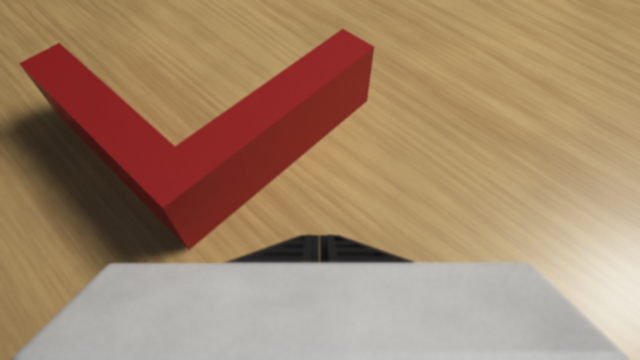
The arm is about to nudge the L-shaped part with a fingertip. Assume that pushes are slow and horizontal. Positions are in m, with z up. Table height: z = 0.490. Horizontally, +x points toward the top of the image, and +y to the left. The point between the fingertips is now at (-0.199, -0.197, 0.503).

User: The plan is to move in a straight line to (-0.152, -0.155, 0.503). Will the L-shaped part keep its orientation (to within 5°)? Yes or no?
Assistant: Yes
